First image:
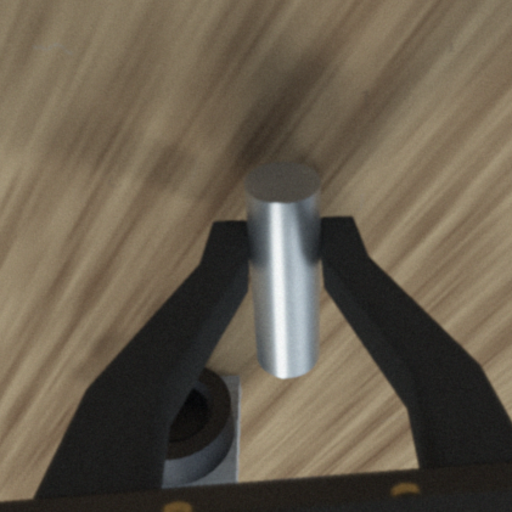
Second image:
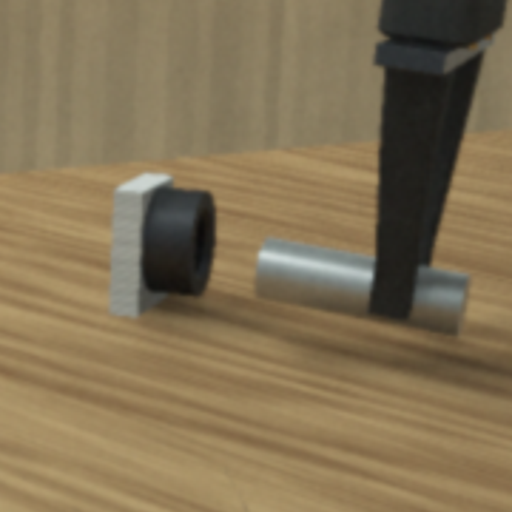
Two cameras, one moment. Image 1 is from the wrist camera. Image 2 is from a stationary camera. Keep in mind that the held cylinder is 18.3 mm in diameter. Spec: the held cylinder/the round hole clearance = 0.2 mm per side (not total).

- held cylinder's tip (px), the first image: (288, 352)
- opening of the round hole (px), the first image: (177, 408)
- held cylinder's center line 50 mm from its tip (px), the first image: (283, 213)
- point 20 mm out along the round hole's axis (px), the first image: (168, 370)
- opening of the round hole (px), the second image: (203, 243)
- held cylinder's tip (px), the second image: (262, 267)
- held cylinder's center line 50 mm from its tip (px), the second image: (431, 300)
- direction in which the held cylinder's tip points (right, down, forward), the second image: [-0.94, -0.19, 0.27]
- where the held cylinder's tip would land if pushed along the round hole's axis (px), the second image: (173, 259)
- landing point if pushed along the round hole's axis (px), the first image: (290, 404)
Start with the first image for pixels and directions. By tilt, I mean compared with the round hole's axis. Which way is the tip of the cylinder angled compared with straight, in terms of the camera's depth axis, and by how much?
Toward the camera, 5°
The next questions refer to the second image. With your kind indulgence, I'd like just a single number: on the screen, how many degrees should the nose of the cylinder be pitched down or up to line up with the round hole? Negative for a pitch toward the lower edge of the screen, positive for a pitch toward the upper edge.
-5°
